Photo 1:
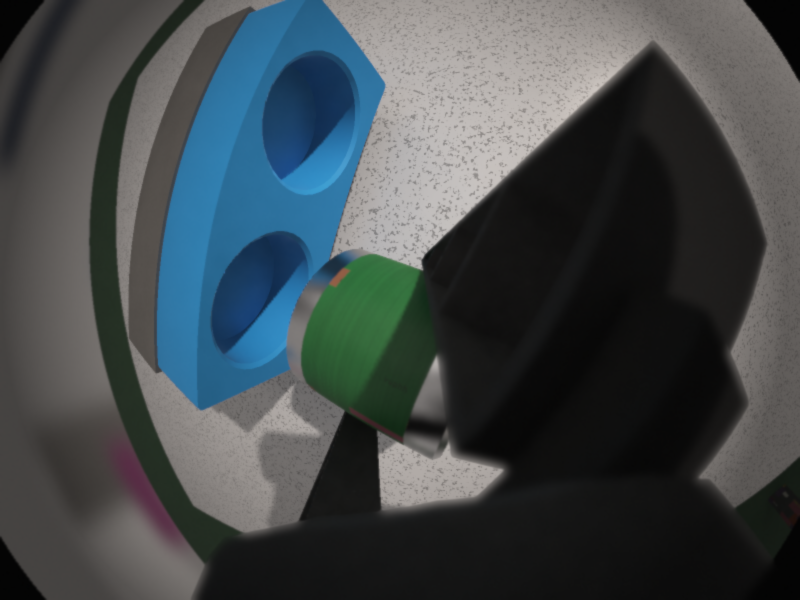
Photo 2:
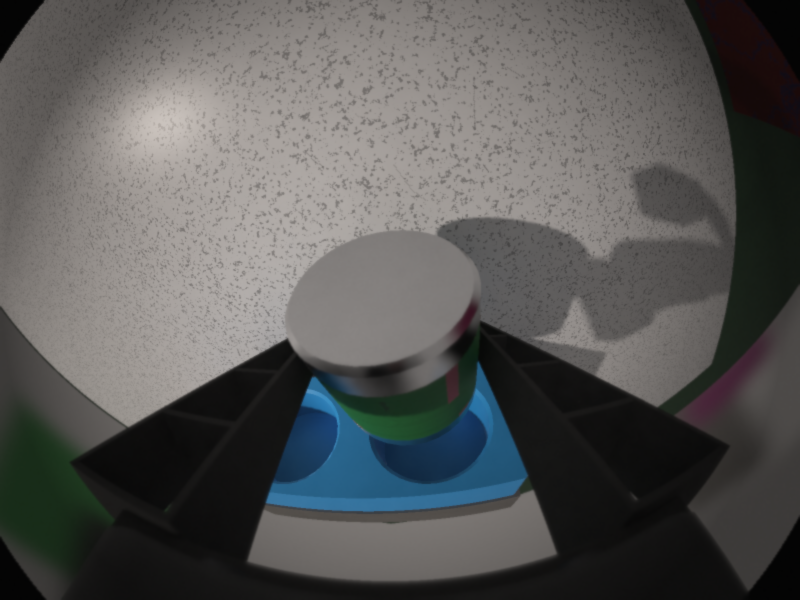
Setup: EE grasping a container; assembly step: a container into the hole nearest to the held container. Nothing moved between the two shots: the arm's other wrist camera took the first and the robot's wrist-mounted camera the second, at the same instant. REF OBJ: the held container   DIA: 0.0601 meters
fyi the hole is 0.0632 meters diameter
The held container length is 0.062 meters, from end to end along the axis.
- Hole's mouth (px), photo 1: (269, 303)
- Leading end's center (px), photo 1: (337, 317)
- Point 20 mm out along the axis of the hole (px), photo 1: (302, 319)
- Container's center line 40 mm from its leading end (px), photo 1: (423, 359)
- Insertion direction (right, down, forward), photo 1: [-0.90, -0.34, 0.27]
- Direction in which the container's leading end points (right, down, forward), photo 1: [-0.85, -0.35, 0.39]
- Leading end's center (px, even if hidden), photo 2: (409, 383)
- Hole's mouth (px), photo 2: (429, 424)
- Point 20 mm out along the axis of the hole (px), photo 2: (425, 406)
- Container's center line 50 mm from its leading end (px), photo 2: (384, 309)
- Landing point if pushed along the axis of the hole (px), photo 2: (419, 417)
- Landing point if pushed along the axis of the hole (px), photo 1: (279, 291)

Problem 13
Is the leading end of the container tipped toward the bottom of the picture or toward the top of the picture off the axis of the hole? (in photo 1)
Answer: Up

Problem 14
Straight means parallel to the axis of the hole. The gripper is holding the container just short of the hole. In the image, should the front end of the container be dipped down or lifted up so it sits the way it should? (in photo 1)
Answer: down

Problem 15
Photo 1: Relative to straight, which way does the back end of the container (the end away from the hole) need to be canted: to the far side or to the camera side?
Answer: Far side

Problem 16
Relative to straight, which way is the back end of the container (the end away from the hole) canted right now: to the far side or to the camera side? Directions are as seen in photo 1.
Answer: Camera side

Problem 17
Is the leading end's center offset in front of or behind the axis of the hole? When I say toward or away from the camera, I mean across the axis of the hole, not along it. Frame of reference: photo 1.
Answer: Behind

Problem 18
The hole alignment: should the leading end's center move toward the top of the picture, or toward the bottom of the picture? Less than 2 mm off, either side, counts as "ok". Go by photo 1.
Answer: Down
